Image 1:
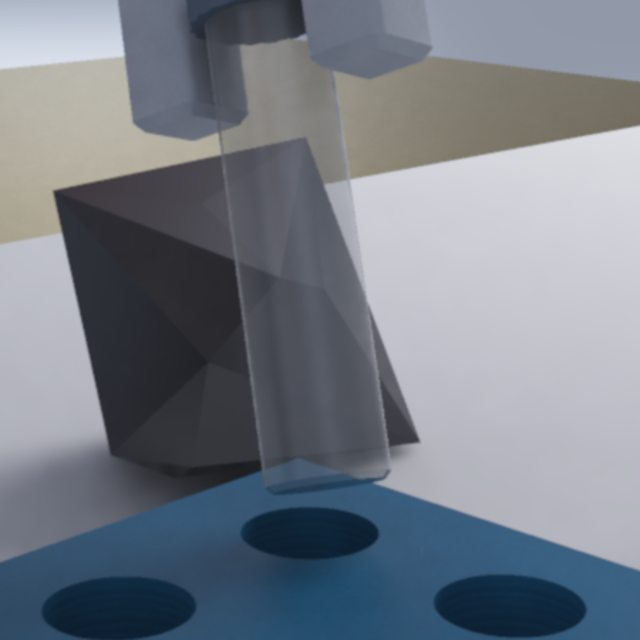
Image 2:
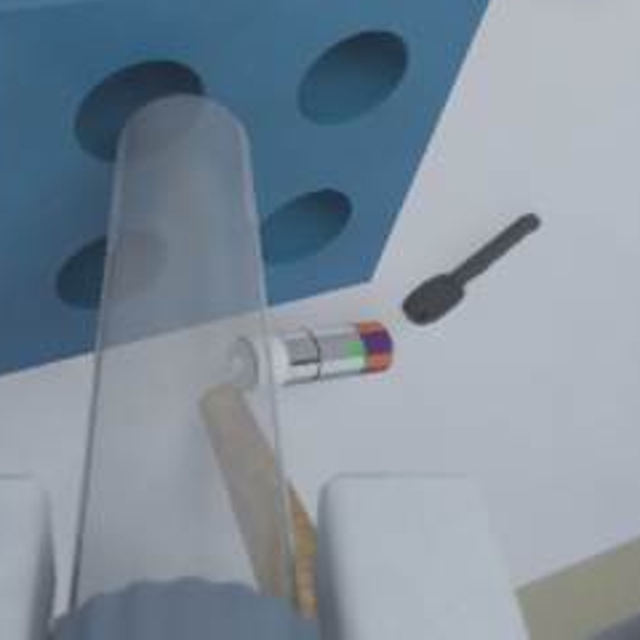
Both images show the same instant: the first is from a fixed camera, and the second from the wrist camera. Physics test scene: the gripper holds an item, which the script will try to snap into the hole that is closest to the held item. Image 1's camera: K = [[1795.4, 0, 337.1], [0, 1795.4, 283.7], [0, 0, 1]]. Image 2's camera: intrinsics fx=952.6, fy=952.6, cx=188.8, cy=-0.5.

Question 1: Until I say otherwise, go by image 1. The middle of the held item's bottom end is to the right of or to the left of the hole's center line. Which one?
right

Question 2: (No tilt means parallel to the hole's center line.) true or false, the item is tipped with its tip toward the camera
true

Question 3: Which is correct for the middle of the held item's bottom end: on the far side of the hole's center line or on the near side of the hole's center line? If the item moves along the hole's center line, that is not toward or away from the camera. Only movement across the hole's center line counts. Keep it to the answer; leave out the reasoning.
near side

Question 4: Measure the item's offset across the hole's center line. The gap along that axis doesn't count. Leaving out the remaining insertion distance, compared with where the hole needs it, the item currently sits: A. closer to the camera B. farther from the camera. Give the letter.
A

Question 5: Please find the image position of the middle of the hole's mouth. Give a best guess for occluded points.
(309, 532)

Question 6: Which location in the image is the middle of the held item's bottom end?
(329, 486)

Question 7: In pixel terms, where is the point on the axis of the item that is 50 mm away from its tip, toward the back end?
(283, 155)

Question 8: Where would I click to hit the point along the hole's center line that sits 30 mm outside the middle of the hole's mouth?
(311, 336)

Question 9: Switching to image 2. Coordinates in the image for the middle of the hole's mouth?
(140, 113)

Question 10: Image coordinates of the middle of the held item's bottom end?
(183, 147)

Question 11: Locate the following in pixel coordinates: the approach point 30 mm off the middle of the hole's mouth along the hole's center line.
(219, 275)

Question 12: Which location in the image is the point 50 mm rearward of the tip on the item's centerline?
(184, 439)

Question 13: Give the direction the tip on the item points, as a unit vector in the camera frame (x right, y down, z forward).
[-0.01, -0.42, 0.91]

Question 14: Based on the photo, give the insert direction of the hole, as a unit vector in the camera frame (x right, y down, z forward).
[-0.36, -0.60, 0.72]

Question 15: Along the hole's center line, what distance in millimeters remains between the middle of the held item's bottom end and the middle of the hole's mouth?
8 mm

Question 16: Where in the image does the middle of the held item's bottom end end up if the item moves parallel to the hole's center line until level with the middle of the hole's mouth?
(163, 109)

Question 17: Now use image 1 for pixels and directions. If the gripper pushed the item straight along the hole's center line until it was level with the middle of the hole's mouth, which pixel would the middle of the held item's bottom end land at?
(328, 538)

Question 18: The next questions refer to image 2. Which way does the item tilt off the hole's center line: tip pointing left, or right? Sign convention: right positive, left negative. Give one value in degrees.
+15

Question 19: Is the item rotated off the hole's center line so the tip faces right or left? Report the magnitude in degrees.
right, 15°
